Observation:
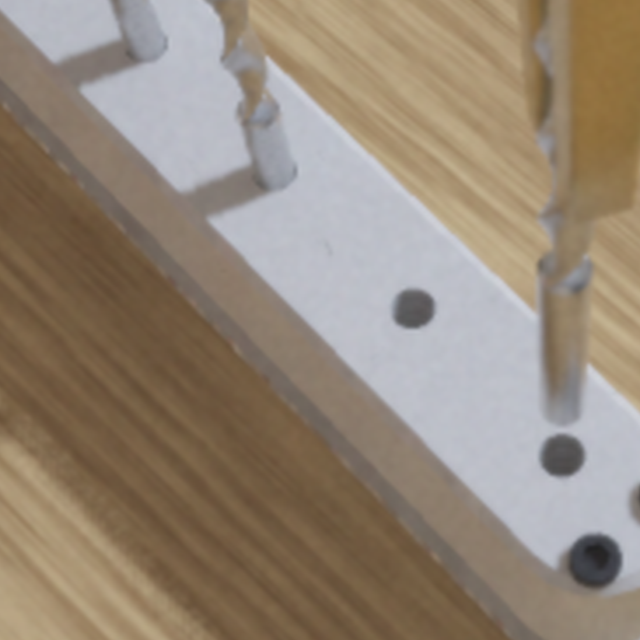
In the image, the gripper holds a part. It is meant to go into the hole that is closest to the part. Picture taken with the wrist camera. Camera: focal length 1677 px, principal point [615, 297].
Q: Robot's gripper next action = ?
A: It's lined up and straight, so slide it straight in.
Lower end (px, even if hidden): [562, 406]
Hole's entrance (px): [562, 455]
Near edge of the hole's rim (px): [561, 478]
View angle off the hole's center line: 21°
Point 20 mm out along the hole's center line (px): [563, 383]
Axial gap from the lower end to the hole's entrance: 14.3 mm
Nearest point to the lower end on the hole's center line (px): [563, 405]
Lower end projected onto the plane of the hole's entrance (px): [561, 456]
